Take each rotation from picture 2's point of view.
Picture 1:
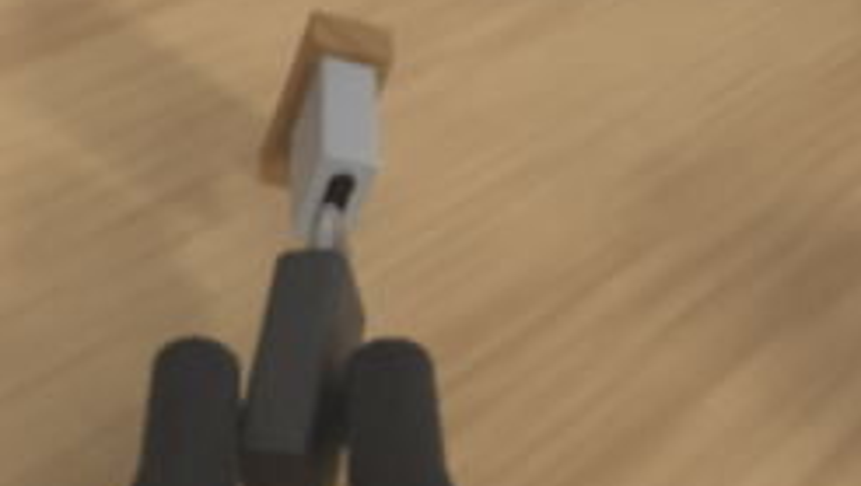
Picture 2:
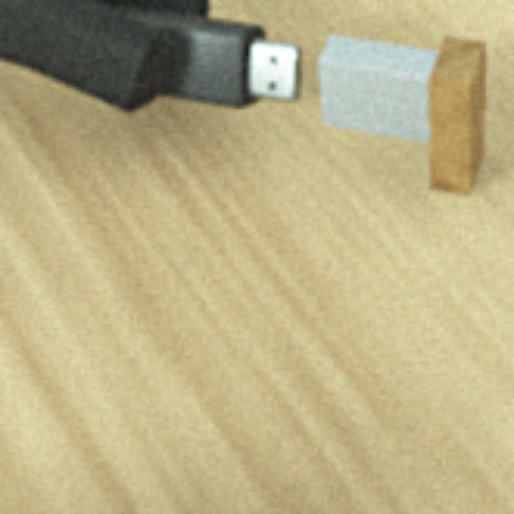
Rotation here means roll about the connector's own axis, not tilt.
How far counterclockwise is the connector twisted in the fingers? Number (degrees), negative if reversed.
-13

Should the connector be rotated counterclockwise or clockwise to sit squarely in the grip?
counterclockwise
